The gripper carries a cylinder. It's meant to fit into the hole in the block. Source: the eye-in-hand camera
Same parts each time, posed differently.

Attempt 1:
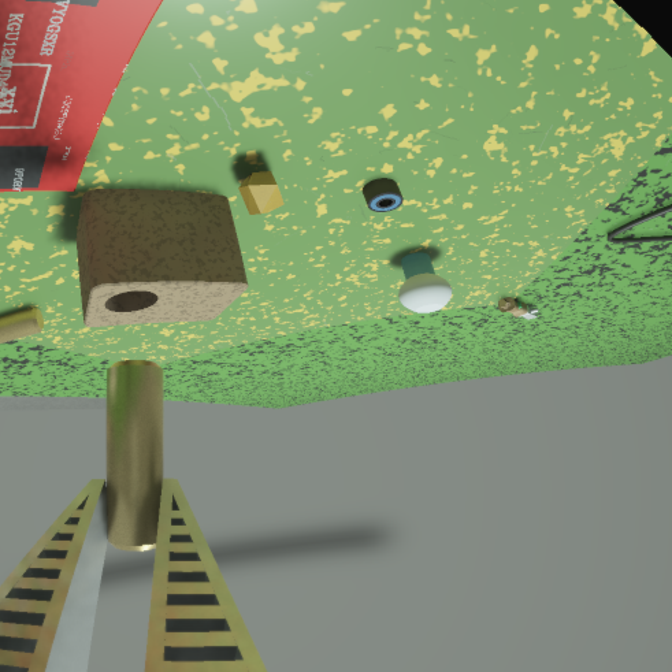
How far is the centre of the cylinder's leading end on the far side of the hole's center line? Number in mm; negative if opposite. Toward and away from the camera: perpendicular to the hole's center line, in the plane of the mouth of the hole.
-31.9
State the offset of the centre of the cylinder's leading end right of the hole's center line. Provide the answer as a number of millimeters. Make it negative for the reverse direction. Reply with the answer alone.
-1.6
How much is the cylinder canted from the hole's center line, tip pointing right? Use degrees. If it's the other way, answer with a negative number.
9
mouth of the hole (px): (131, 301)

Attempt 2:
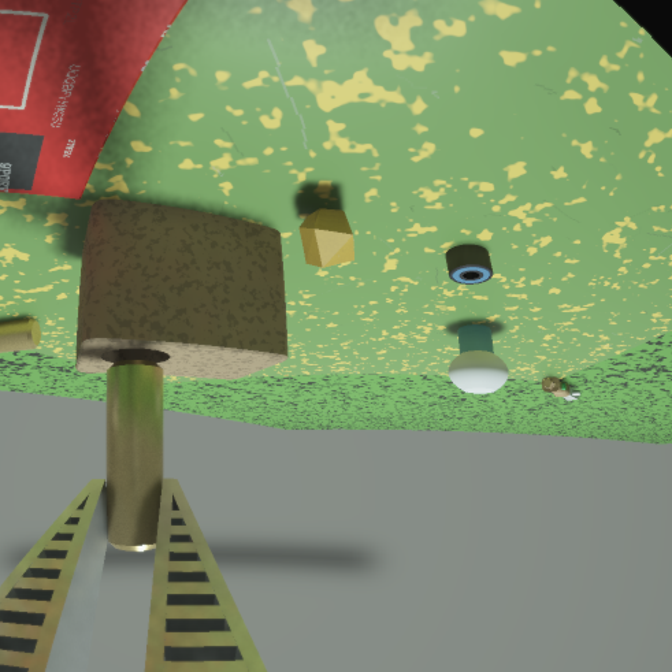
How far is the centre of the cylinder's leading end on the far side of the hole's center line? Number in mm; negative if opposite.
0.0
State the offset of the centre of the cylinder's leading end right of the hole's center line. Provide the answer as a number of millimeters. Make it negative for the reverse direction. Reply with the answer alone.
0.0
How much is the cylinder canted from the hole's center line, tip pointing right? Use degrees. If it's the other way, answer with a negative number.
0
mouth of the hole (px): (135, 357)

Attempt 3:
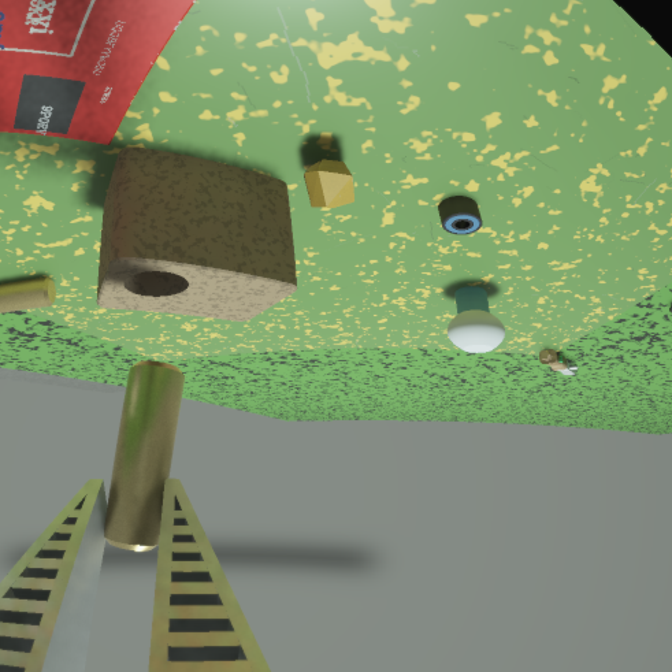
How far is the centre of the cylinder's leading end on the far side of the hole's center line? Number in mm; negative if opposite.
-3.0
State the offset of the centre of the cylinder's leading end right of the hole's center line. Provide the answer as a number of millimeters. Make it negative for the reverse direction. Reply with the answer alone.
1.1
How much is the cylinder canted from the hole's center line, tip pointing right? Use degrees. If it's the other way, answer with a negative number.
9
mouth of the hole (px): (156, 284)

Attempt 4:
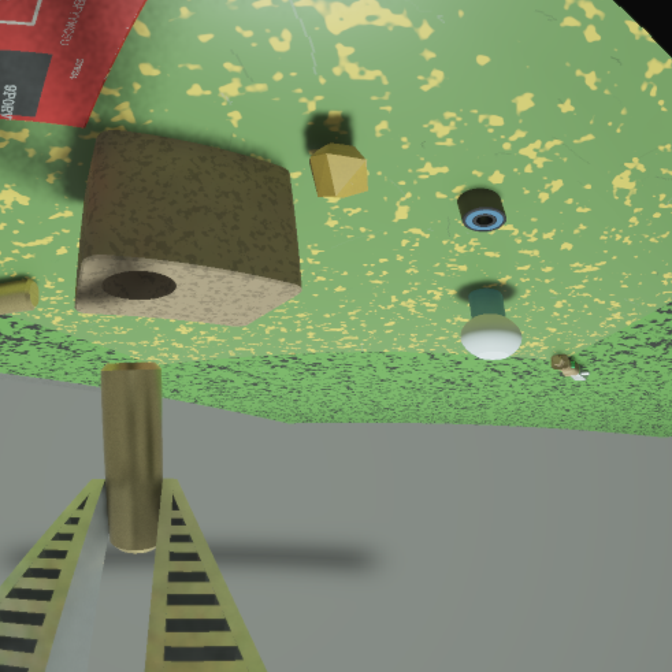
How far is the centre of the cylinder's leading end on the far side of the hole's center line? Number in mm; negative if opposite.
3.0
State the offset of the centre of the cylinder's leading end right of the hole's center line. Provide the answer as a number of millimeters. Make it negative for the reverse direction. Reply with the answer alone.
-1.8
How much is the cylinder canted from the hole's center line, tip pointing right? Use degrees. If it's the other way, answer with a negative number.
-2
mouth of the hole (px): (139, 286)

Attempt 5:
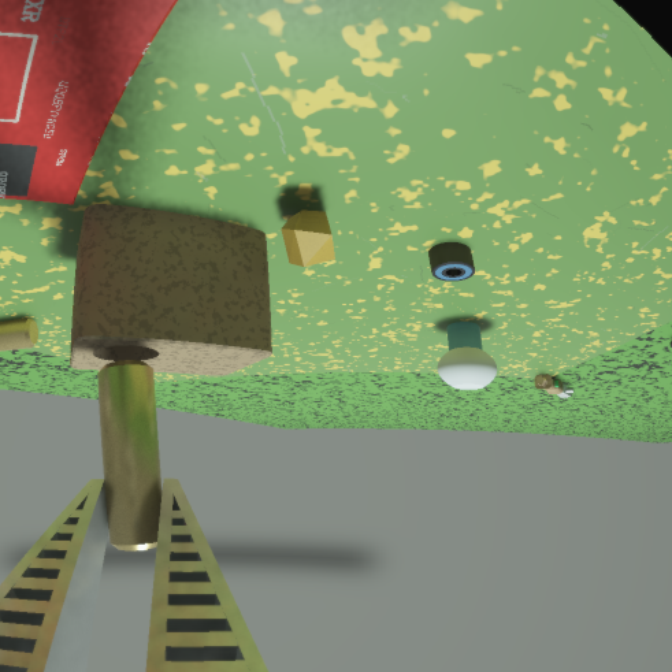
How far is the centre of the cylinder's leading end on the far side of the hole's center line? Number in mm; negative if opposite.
-5.1
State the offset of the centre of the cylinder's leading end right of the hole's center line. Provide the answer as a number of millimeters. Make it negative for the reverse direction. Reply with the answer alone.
-0.2
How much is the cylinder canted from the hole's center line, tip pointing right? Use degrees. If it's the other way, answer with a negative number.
-4
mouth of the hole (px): (126, 354)
